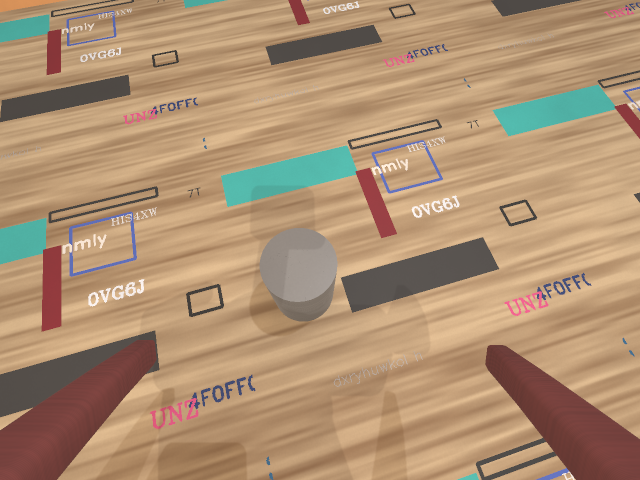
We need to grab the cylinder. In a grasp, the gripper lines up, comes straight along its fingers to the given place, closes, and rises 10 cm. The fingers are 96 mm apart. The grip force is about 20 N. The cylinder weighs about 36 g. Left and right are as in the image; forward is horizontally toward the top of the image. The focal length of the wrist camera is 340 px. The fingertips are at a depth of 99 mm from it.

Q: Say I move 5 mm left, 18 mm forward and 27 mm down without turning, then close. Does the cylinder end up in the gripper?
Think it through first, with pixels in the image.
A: Open fingertips: (181, 306) and (431, 310)
Their height above the table: 52 mm
Way in: clear.
Between the pads: nothing. They close 4 mm short of it.
Answer: No.

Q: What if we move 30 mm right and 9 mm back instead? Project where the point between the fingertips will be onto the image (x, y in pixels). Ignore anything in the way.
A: (426, 386)

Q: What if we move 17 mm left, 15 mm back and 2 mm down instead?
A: (260, 408)

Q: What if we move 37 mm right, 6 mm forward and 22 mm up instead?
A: (478, 319)

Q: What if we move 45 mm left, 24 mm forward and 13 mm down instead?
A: (191, 283)

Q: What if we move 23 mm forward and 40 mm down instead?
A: (320, 302)

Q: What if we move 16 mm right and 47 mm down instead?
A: (357, 361)

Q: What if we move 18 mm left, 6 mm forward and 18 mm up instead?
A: (246, 323)
